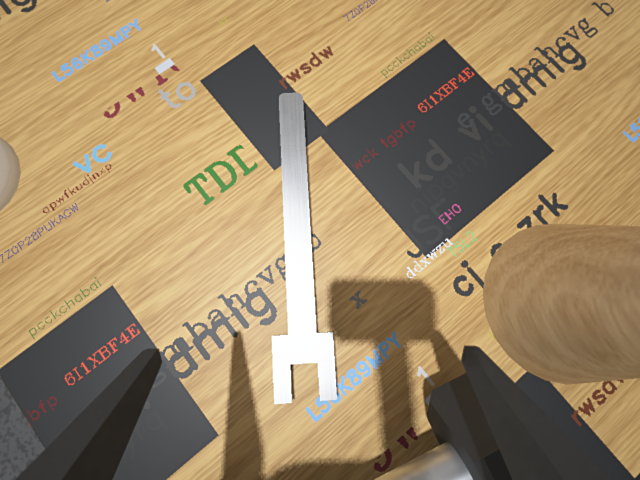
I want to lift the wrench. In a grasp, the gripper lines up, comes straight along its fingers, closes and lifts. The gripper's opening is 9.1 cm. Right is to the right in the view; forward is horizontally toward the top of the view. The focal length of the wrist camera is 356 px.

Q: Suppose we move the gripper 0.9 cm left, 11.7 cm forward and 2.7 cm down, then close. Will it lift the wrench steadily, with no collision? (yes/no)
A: no

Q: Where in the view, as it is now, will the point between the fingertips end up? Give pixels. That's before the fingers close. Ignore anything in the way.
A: [293, 66]

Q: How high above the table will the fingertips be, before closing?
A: 4.9 cm

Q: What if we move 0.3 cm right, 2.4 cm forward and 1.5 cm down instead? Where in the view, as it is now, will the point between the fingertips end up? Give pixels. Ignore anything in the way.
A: [322, 278]

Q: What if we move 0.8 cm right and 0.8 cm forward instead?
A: [340, 326]

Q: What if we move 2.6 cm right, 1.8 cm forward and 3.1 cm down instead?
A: [377, 297]

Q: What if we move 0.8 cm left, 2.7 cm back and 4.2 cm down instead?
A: [293, 409]
